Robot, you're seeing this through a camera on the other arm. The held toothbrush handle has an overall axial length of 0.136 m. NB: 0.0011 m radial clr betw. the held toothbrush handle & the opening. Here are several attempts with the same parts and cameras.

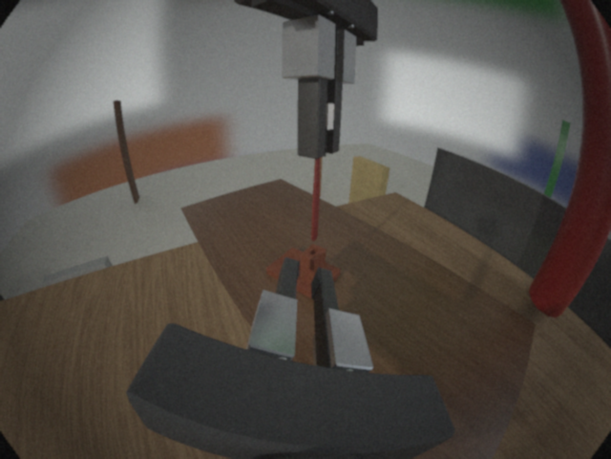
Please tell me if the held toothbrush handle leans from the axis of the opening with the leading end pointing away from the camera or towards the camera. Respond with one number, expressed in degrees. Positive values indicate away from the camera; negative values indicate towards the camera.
0.0
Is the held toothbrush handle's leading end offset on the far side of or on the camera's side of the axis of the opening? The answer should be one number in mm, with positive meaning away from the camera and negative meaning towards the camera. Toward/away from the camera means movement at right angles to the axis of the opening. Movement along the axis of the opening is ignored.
0.0
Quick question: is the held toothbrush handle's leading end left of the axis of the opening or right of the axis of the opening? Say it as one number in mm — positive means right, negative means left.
0.0

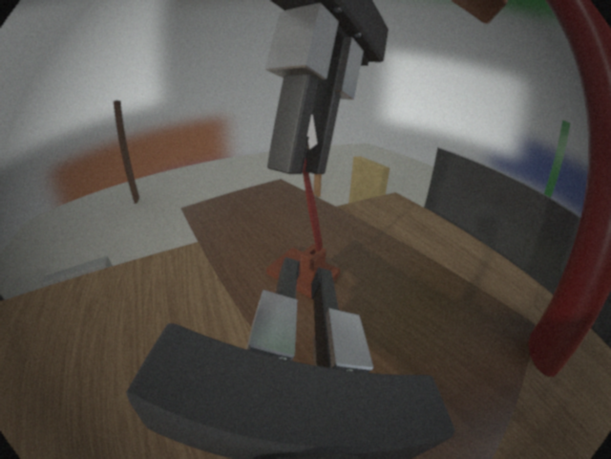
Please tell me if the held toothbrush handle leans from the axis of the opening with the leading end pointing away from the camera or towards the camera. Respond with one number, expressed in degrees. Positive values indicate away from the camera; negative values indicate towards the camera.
13.1
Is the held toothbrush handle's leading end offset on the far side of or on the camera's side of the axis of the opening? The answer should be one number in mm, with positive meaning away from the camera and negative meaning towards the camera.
-11.3
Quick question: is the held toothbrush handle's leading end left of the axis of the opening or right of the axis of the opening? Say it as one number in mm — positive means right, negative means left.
6.3

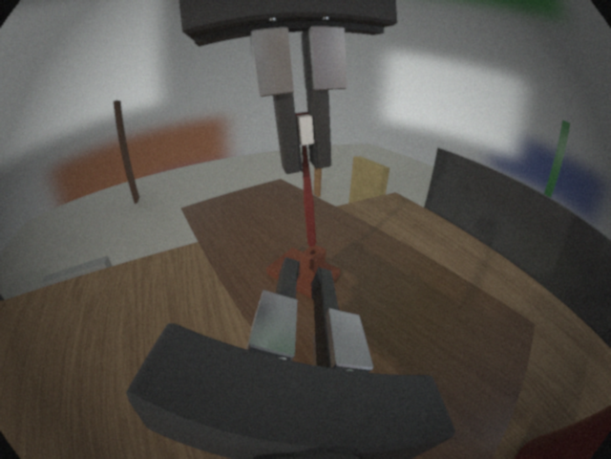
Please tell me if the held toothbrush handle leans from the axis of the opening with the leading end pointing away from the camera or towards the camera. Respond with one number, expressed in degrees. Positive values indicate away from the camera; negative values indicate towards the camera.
6.9
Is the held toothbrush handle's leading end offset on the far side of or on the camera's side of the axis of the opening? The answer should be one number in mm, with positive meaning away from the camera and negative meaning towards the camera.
0.4
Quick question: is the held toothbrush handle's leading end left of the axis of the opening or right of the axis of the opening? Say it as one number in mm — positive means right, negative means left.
-2.0

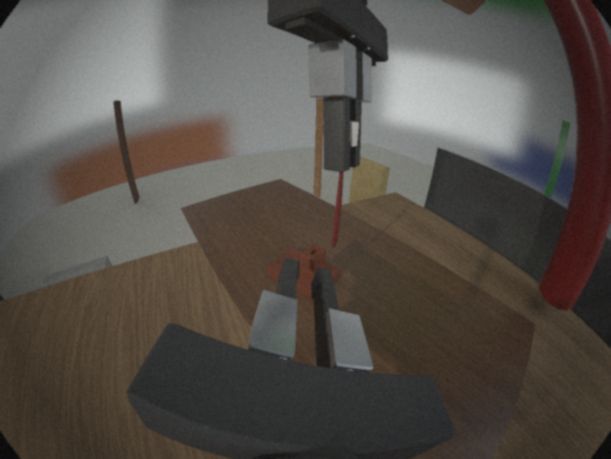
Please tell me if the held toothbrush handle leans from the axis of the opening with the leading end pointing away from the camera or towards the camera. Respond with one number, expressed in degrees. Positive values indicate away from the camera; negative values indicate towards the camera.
0.0
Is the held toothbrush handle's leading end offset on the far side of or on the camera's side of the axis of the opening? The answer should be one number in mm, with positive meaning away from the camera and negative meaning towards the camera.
12.0
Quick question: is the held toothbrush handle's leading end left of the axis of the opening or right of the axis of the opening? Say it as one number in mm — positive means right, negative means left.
22.1

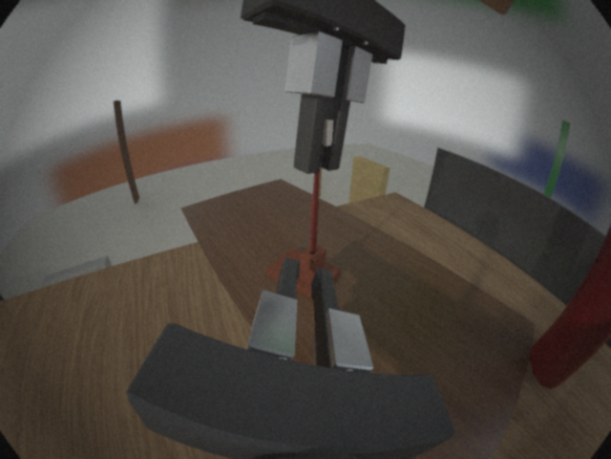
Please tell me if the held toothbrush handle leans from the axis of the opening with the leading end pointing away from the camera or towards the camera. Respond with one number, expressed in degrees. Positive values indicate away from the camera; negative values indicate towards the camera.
0.1
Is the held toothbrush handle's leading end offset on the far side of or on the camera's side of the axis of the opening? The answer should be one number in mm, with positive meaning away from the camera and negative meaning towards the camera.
0.4
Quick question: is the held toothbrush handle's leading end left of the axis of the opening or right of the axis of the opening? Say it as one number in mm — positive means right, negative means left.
-0.7

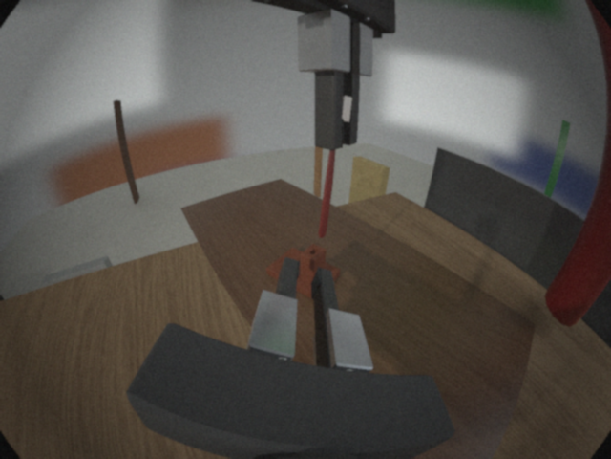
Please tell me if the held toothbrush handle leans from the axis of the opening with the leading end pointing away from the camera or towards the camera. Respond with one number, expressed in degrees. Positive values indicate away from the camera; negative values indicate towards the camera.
-5.0
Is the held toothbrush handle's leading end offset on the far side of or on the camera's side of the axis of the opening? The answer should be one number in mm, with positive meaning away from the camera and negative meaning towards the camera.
-5.1
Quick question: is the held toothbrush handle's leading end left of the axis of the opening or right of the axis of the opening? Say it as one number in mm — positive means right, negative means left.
7.5

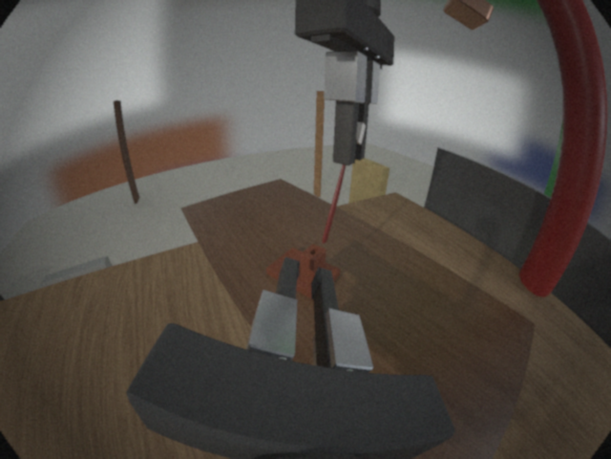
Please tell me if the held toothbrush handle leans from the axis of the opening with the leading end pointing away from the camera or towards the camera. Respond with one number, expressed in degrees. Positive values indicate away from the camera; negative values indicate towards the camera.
-19.1
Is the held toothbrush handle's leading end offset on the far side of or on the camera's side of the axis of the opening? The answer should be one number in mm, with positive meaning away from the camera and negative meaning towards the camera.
9.4
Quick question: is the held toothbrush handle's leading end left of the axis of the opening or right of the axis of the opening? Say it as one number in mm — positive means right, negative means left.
10.4
